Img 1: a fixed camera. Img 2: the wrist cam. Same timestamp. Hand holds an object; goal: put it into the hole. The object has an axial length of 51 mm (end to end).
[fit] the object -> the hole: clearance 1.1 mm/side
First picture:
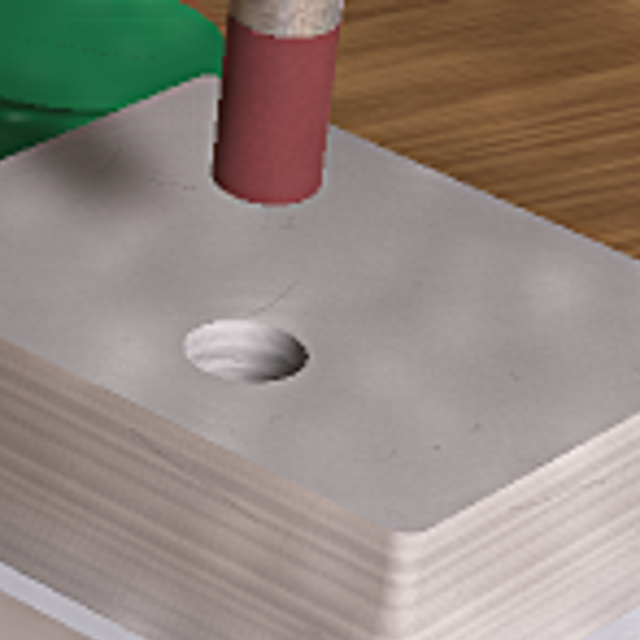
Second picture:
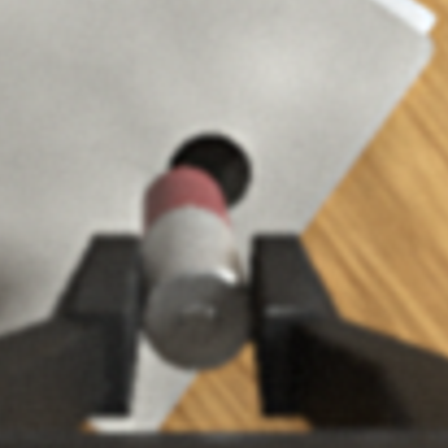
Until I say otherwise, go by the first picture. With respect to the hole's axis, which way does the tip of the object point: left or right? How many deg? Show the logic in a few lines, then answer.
Tip at [266, 180]
20 mm back along its center line: [282, 38]
If it were straight, that would be at [282, 36]
The difference has a component of 0.1 px right
At about 7.94 px/mm, that's 0.1 / 7.94 = 0.0 mm
Its tail end leans asin(0.0 / 20) = 0° that way
Answer: 0°
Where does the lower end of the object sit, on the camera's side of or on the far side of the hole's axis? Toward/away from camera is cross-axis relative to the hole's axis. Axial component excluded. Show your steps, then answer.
The first picture: tip at [266, 180], hole at [245, 351]
The second picture: tip at [182, 207], hole at [209, 174]
Let g be the gap along the axis, d the offset away from the first picture's camera, and s the offset to the right in the first picture
s ≈ 0.2 mm
In the first picture it looks 22.0 mm out along the axis: 0.88 g + 0.47 d = 22.0
In the second picture it looks -5.3 mm across the axis (right is positive): -1.0 d + 0.06 s = -5.3
Solving: g = 22.2 mm, d = 5.3 mm
Answer: Far side
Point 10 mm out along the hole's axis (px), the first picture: [253, 283]
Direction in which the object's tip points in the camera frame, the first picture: [-0.08, 0.76, 0.64]
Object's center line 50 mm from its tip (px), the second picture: [198, 322]
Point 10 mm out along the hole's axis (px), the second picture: [211, 188]
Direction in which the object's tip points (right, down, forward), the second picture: [-0.05, -0.30, 0.95]
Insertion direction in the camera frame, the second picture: [-0.01, -0.30, 0.95]
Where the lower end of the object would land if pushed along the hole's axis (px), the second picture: [182, 174]
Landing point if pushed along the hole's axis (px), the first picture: [249, 332]
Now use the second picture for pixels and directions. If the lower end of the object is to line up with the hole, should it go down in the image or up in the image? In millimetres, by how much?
Up, 0.1 mm
